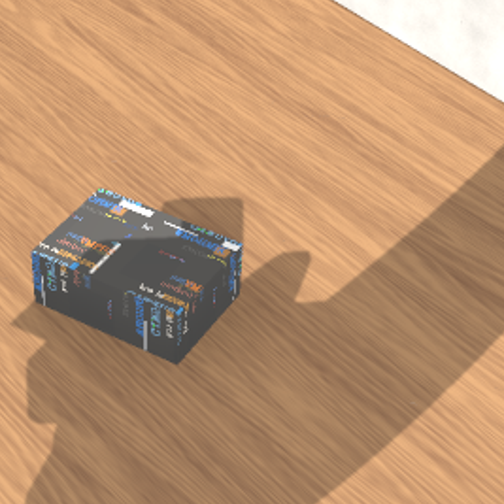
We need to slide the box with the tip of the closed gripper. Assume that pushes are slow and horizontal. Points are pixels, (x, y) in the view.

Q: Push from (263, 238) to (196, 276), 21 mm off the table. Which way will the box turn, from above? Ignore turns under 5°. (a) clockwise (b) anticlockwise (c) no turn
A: a

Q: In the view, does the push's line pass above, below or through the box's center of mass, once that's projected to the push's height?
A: Below it

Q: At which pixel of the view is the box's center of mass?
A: (137, 273)
